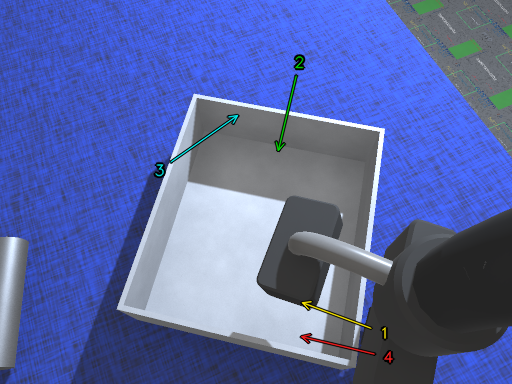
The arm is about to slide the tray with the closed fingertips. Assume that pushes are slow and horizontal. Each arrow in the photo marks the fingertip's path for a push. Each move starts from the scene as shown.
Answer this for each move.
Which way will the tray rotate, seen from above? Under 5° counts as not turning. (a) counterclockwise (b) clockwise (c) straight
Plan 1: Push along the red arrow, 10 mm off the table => b
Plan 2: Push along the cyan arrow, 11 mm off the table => b
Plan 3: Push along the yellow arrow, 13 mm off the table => b
